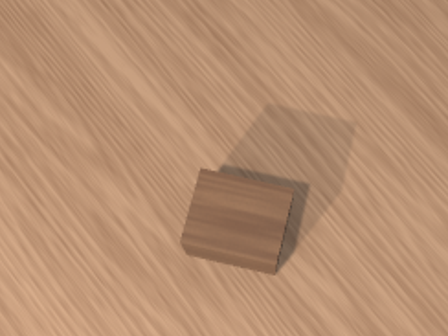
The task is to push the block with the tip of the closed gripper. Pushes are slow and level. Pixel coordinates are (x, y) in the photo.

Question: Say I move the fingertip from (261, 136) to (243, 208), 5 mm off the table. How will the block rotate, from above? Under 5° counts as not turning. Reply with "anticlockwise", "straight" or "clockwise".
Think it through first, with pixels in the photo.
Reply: In the photo, it goes mostly down.
The center of mass is at (238, 223).
The push's line passes through the center of mass.
Pushing down, through the center of mass, slides it with almost no turn.
Answer: straight
